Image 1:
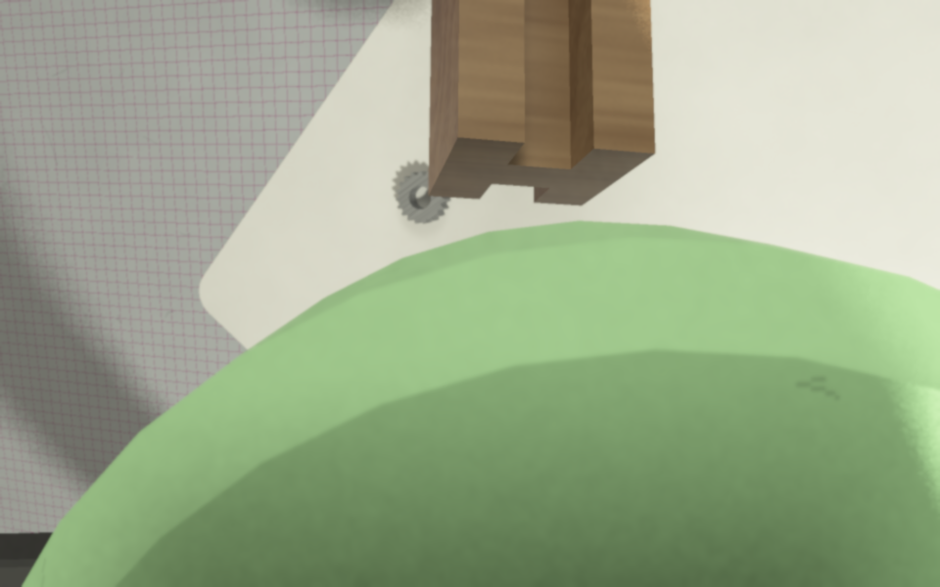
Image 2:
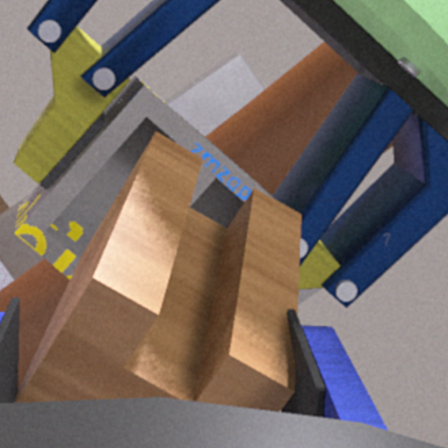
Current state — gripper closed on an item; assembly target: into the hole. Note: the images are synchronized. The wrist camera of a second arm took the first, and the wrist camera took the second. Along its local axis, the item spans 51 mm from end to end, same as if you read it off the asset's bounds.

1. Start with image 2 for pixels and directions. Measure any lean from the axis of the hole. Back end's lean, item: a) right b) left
b
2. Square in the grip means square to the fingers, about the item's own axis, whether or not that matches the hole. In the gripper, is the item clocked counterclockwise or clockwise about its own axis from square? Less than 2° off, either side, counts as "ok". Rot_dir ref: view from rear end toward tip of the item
clockwise
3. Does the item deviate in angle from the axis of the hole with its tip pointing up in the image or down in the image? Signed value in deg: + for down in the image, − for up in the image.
-13
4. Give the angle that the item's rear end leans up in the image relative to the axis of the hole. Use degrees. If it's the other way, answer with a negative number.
-13
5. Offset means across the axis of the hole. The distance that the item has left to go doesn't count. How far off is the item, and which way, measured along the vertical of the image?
5 mm toward the top
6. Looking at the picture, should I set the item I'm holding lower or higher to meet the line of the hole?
lower
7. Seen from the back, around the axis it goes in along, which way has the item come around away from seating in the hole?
Counterclockwise
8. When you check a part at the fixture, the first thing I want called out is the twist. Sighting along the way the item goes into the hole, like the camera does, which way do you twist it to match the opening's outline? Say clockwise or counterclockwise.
clockwise
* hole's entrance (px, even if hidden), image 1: (527,344)
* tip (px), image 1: (529,177)
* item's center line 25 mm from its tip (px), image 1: (529,34)
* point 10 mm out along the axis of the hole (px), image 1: (526,291)
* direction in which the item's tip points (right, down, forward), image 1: [-0.01, 0.99, -0.13]
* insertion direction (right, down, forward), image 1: [0.04, 0.98, 0.21]
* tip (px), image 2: (188,236)
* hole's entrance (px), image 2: (152,222)
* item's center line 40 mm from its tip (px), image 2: (152,366)
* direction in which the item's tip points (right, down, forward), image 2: [0.16, -0.33, 0.93]
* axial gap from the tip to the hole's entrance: 30 mm
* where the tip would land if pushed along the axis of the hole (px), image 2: (168,200)
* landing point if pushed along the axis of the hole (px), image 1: (532,353)
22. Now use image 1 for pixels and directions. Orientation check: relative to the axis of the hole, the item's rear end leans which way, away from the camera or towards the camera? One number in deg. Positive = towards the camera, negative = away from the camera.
-20
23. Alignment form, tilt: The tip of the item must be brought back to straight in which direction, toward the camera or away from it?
The tip must be brought back 20° away from the camera.
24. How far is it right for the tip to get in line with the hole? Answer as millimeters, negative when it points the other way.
-1
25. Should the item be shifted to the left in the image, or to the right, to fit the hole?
It should be shifted to the left.
